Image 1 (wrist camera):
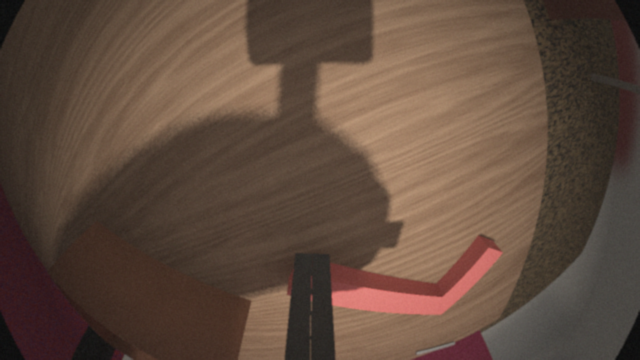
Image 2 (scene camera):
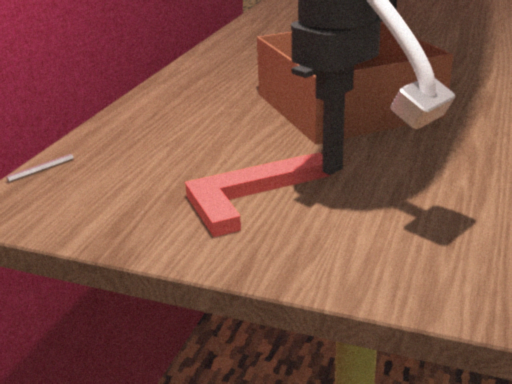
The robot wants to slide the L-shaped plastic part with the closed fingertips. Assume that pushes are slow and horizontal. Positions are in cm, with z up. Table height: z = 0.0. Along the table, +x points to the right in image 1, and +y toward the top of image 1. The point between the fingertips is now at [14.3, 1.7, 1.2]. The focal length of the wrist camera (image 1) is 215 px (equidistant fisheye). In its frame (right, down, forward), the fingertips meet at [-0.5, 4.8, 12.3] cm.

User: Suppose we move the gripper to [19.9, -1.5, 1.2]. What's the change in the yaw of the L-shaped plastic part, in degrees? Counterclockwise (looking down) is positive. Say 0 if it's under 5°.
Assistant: 0

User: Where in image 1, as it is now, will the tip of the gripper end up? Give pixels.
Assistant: [390, 285]
